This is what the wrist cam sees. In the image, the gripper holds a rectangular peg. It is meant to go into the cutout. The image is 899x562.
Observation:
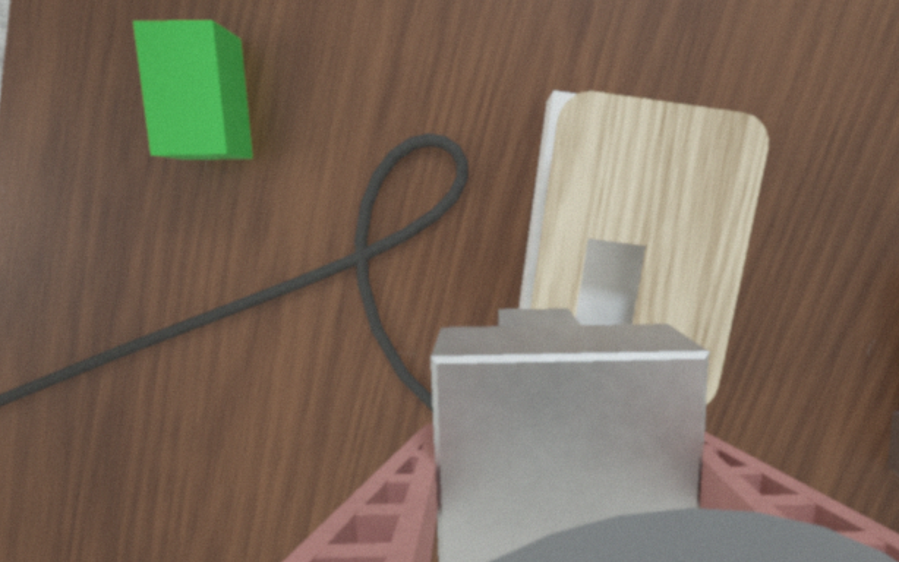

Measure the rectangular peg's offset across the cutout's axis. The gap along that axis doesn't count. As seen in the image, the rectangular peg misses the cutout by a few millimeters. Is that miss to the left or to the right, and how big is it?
To the left, 32 mm
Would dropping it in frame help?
No
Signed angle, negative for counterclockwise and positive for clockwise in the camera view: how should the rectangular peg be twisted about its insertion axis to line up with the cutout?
8°
